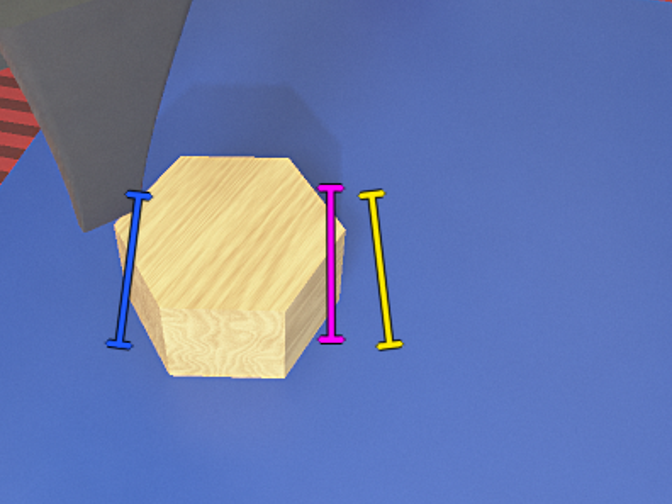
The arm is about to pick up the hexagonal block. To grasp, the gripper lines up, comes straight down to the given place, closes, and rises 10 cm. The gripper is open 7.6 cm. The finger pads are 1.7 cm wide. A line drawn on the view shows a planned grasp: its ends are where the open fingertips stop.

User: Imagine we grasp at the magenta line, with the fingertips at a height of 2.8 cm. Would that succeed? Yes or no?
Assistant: No
